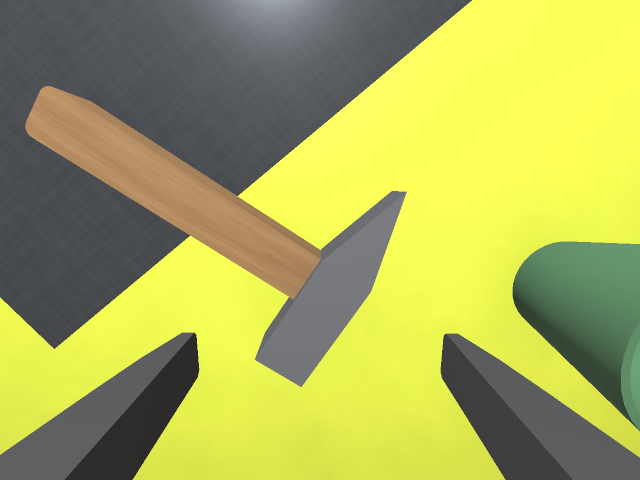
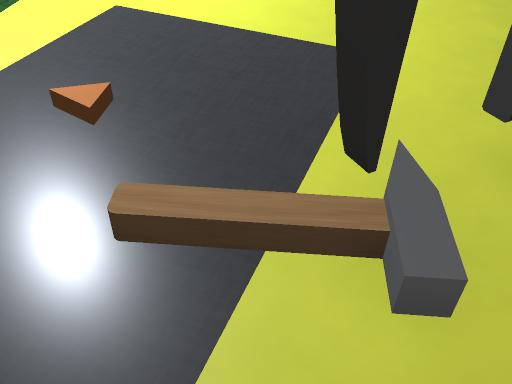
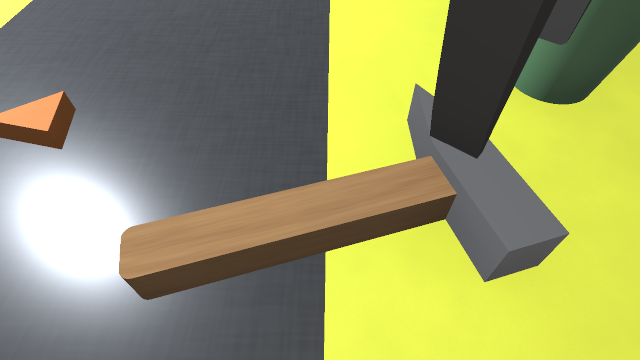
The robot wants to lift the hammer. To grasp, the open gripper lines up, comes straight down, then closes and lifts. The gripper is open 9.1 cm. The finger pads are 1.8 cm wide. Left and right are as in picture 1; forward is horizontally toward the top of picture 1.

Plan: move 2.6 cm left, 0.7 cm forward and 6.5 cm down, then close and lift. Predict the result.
A finger hits the hammer on the way in.

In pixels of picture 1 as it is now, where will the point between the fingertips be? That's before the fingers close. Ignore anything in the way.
(276, 280)

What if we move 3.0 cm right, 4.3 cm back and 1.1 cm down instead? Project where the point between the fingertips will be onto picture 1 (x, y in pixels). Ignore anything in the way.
(387, 428)

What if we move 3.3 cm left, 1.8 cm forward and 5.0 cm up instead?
(144, 418)

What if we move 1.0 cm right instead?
(346, 353)
